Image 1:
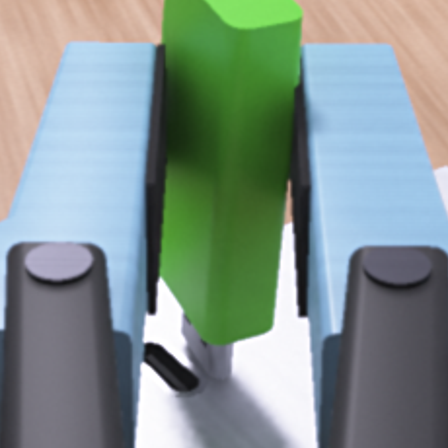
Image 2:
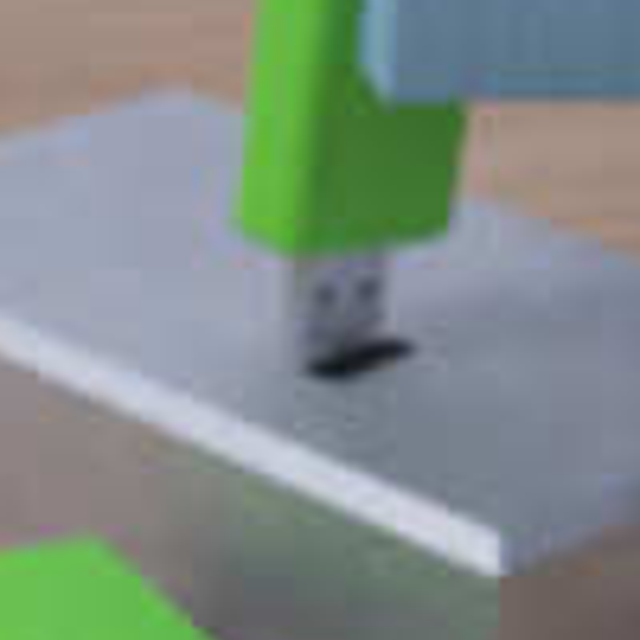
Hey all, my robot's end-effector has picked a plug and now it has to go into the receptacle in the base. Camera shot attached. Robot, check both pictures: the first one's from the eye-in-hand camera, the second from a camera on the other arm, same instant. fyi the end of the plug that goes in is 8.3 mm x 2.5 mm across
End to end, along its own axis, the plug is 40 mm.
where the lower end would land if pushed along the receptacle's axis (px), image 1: x=205, y=356
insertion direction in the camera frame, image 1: [0.01, 0.90, 0.44]
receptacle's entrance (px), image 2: x=363, y=359
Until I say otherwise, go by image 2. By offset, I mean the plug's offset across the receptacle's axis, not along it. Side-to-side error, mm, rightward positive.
-2.5 mm
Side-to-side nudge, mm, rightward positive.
2.5 mm
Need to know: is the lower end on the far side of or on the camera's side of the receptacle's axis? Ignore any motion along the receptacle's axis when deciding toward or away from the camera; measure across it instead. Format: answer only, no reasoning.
far side
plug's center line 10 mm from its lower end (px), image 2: x=347, y=191
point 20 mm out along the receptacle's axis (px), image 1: x=164, y=186
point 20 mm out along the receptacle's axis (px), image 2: x=385, y=76
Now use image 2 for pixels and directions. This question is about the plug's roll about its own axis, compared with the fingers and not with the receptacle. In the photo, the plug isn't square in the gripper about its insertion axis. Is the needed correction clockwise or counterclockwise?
Clockwise
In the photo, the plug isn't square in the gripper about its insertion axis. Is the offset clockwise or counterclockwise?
Counterclockwise
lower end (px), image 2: x=329, y=332
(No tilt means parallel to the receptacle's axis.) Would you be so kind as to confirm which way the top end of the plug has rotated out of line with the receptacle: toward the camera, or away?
Away
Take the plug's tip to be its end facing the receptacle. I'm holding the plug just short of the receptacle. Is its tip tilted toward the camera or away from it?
Toward the camera.
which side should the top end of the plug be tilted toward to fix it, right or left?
left
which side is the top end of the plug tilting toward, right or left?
right
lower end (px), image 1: x=205, y=352
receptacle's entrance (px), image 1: x=166, y=366
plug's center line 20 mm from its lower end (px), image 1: x=218, y=181
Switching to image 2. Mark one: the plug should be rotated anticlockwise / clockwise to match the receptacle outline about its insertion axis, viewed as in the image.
anticlockwise
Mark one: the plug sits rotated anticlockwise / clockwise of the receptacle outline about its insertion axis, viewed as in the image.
clockwise
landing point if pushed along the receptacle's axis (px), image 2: x=328, y=339
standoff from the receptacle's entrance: 0.5 mm
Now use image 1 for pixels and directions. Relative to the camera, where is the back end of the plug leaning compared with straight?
Toward the camera
